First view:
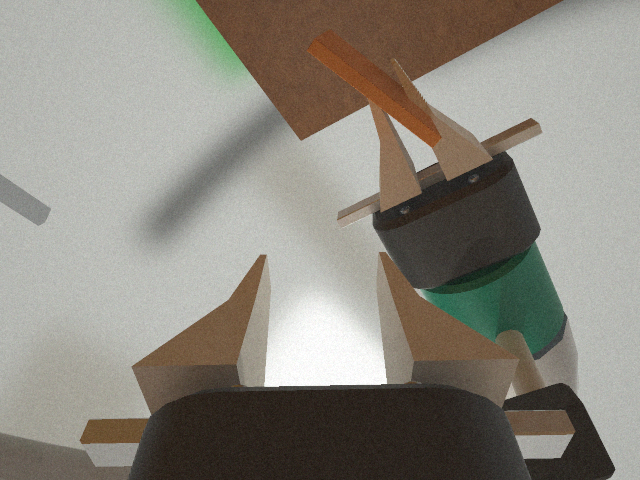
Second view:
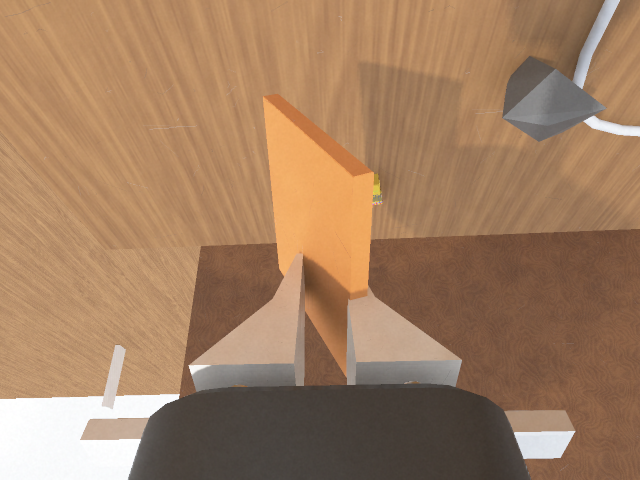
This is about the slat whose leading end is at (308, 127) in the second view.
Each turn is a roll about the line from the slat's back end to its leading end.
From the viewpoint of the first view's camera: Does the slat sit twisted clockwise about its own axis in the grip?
No

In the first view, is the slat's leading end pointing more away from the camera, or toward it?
Toward
